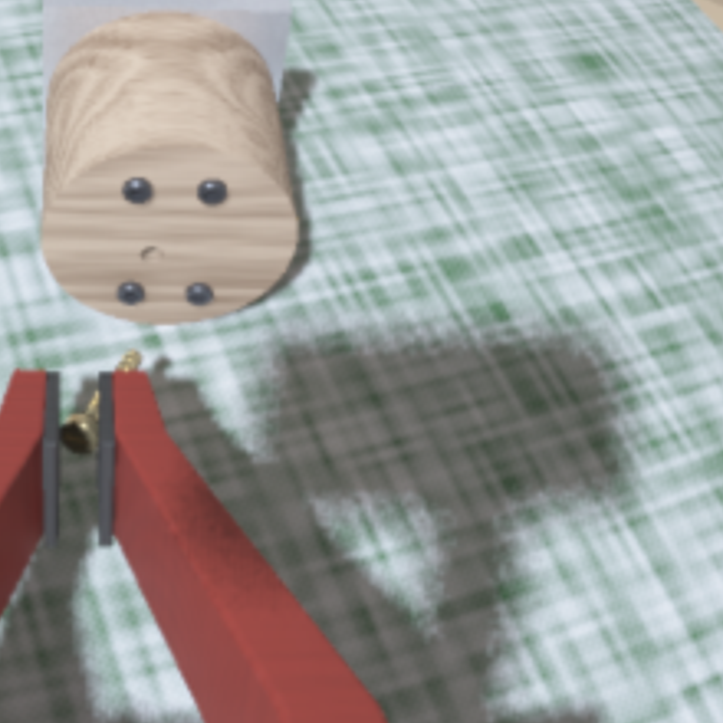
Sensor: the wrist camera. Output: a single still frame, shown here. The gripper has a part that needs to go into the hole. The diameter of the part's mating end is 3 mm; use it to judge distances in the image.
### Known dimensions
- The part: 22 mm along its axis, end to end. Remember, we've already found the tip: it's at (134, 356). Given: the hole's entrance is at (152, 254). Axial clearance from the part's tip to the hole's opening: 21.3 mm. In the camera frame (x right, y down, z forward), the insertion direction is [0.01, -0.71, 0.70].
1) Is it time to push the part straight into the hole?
No. Swing the part's back end 21° right and 19° to the far side, pivoting on its tip. Move the part 3 mm right. Then slide it straight in.

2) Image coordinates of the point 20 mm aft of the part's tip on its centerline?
(83, 430)

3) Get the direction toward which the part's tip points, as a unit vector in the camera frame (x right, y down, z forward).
[0.39, -0.42, 0.82]

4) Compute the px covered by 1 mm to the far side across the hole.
4.2

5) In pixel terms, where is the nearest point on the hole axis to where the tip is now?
(156, 357)

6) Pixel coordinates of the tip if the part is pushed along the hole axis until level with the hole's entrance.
(131, 253)
